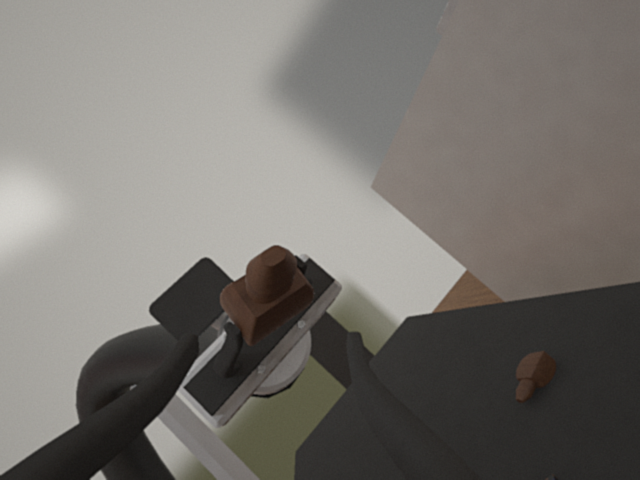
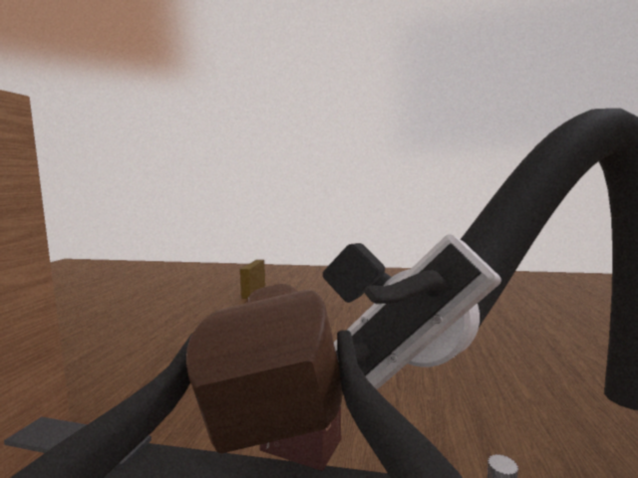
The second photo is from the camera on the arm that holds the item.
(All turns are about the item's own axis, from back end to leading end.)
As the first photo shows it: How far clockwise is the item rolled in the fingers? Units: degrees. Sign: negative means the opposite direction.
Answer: +12
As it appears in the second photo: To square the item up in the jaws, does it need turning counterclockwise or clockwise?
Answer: clockwise
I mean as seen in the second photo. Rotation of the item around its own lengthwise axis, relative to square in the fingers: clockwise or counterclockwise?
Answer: counterclockwise
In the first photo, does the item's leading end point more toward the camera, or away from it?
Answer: toward
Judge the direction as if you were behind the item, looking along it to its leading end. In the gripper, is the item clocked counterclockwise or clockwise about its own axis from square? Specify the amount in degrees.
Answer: counterclockwise, 12 degrees
